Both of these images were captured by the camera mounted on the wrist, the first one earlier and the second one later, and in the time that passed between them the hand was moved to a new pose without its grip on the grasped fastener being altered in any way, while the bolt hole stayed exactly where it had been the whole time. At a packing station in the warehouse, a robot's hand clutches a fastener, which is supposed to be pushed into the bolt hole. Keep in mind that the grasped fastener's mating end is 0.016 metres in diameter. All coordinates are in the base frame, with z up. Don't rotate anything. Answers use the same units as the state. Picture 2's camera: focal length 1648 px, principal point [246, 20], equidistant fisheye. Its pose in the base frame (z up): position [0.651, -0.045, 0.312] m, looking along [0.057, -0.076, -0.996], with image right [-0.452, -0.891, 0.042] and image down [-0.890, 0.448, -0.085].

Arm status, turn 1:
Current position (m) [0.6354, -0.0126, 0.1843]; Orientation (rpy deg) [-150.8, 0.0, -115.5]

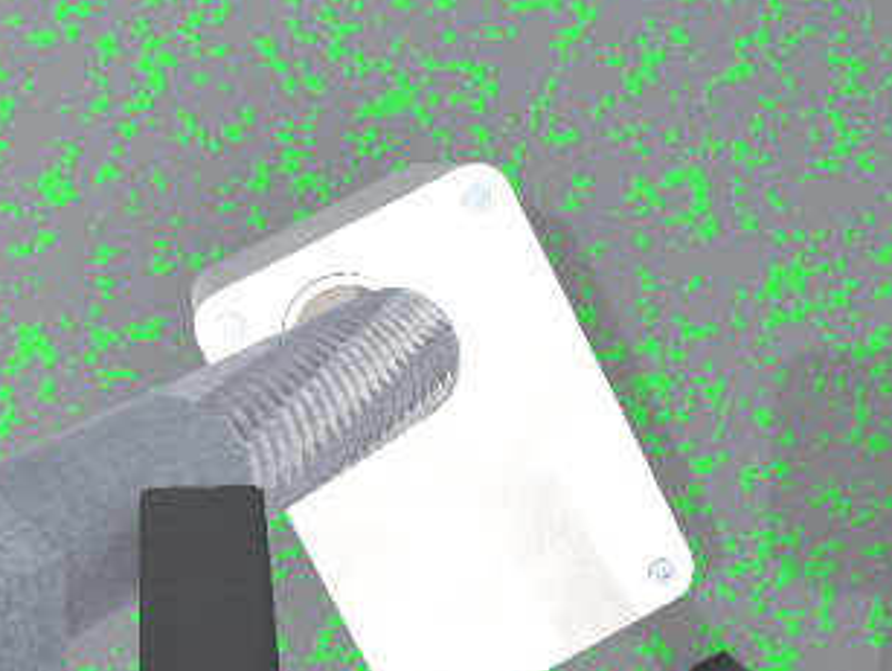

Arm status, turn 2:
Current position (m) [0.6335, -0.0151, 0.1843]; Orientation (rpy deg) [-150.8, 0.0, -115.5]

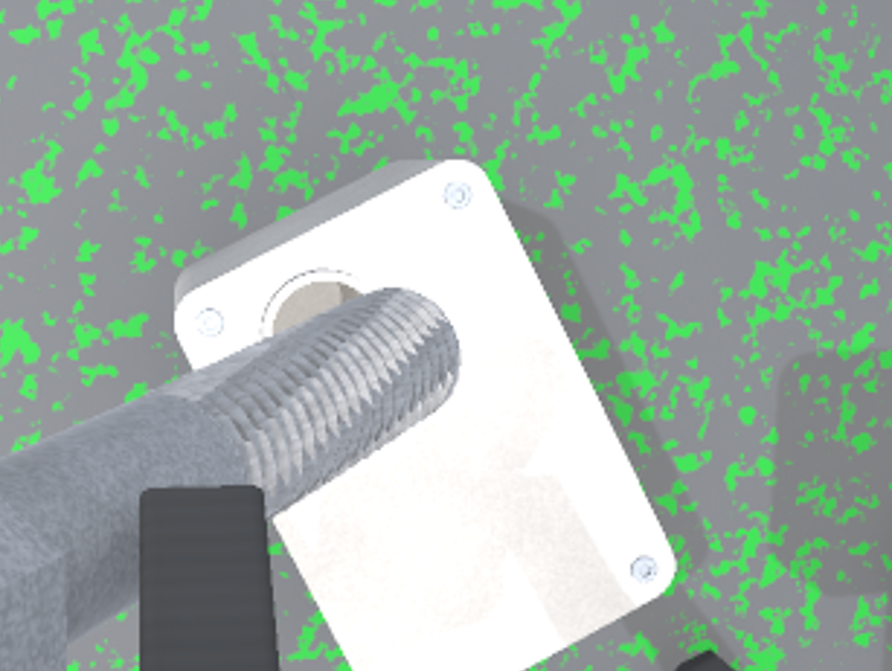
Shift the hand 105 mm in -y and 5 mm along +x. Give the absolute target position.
[0.6385, -0.1201, 0.1843]

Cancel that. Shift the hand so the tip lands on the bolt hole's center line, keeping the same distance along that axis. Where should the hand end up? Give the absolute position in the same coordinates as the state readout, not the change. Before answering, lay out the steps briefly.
Now at [0.6335, -0.0151, 0.1843]
Move by [-0.0025, 0.0046, 0.0000]
x: 0.6335 - 0.0025 = 0.6310
y: -0.0151 + 0.0046 = -0.0105
z: 0.1843 + 0.0000 = 0.1843
=> [0.6310, -0.0105, 0.1843]
